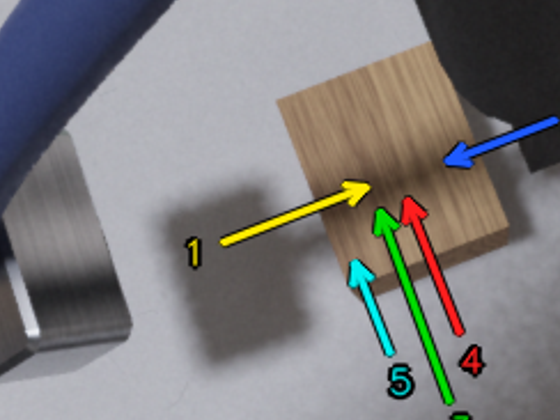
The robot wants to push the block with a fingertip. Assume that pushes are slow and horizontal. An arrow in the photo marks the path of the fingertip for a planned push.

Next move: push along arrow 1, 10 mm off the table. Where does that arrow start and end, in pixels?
From [223, 242] to [365, 187]

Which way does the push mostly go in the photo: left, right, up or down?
right

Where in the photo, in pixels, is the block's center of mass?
[396, 175]

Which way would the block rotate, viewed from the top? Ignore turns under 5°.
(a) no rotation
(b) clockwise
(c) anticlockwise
a
